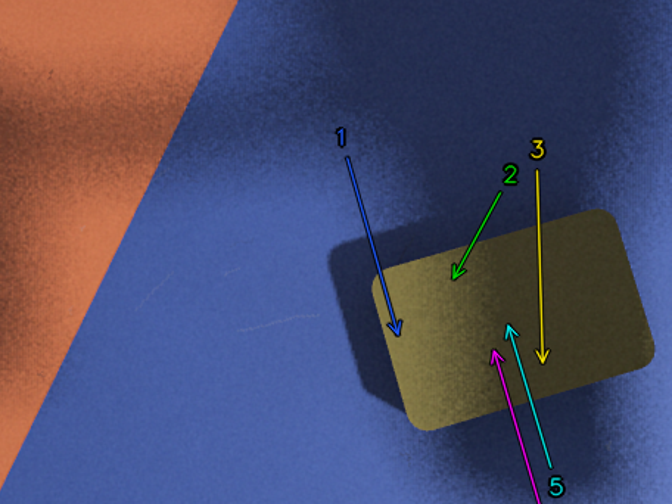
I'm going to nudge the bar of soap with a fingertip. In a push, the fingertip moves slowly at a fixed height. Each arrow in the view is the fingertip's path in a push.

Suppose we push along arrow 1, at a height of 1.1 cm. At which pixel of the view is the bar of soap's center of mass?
(509, 318)

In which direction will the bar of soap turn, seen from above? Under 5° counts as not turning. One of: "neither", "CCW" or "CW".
CCW
